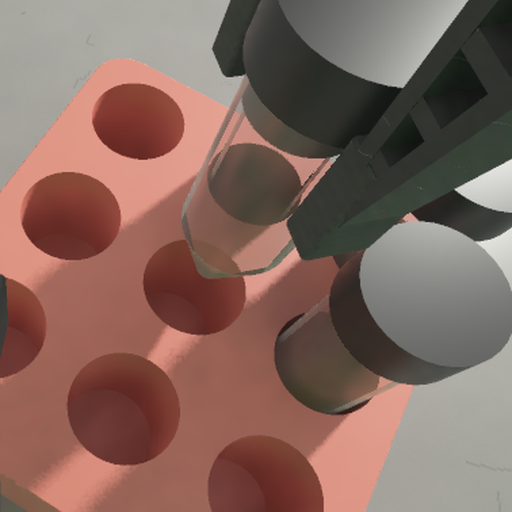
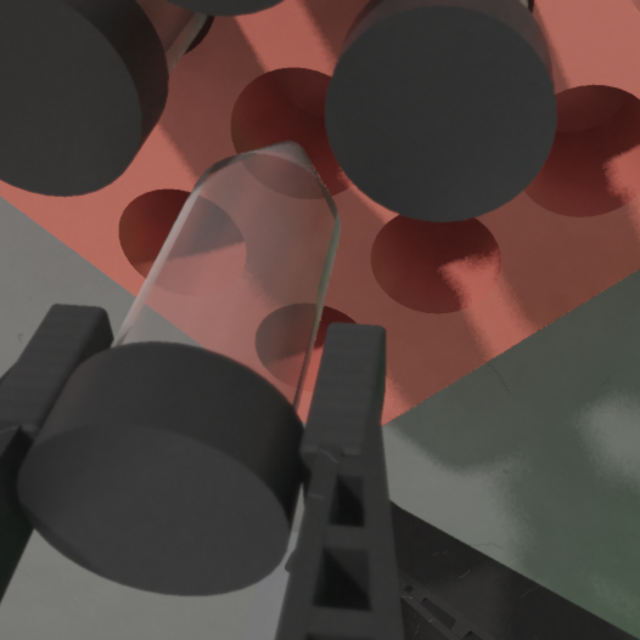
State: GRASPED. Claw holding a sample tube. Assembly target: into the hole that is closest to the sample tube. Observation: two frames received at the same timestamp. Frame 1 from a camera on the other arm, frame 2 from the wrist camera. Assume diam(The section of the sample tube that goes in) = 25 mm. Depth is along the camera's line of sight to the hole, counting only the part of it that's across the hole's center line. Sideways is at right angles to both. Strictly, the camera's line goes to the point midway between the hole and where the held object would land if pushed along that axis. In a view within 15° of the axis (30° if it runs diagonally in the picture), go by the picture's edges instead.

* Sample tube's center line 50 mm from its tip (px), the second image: (225, 329)
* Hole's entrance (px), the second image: (301, 137)
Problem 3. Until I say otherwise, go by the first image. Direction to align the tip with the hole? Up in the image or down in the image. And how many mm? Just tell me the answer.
Down, 0.8 mm
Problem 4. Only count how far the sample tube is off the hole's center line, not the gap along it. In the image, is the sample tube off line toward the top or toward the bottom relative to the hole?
Toward the top
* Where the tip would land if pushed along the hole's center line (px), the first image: (198, 283)
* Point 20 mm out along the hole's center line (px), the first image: (217, 251)
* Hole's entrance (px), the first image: (194, 285)
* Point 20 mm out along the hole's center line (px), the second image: (282, 190)
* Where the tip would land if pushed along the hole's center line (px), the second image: (298, 131)
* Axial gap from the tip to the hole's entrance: 9.8 mm
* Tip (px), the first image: (208, 267)
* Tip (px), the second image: (289, 155)
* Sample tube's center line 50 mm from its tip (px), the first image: (287, 148)
